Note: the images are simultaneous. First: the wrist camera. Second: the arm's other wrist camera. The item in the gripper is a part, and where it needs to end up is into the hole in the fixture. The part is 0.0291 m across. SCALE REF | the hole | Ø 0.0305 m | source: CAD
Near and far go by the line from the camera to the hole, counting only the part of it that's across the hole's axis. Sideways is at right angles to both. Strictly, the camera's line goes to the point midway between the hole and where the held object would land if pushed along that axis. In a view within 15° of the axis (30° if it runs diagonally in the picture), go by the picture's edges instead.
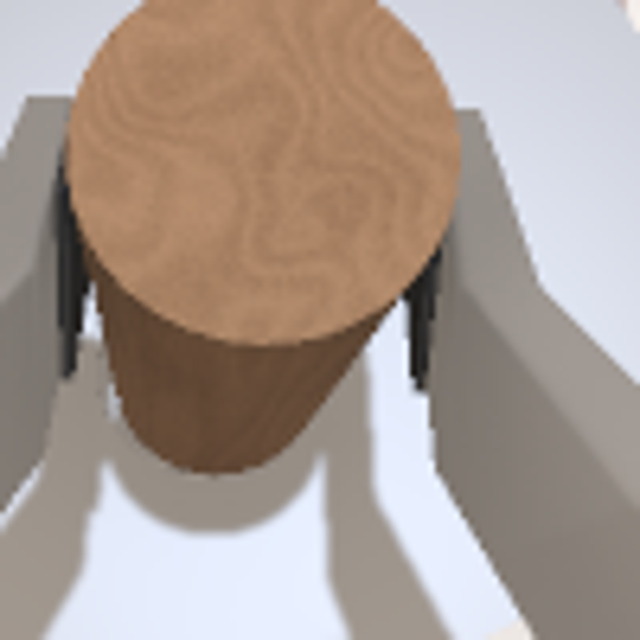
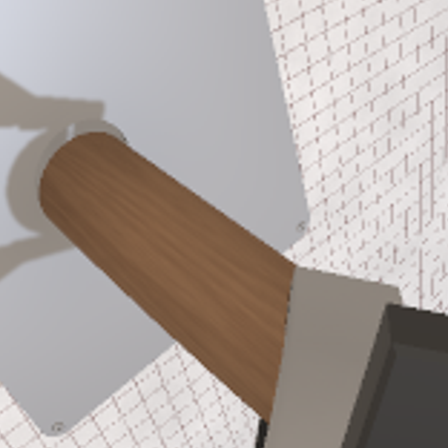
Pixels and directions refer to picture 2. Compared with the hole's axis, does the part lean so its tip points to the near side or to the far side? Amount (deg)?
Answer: Near side, 1°

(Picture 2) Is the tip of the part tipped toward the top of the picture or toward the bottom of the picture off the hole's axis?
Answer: Up

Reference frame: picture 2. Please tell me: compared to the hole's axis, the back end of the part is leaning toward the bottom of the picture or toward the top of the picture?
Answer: Down

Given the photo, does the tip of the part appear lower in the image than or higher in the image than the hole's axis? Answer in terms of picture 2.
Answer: Lower
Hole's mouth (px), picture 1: (205, 371)
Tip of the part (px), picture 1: (217, 373)
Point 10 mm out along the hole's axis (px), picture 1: (204, 361)
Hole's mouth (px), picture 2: (84, 171)
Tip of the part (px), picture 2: (86, 181)
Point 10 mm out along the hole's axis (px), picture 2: (102, 185)
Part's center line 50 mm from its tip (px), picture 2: (196, 272)
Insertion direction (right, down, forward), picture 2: [-0.68, -0.41, 0.61]
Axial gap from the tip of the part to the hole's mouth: 2.4 mm
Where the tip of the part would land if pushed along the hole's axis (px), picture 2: (81, 178)
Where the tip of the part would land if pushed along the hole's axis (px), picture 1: (217, 376)
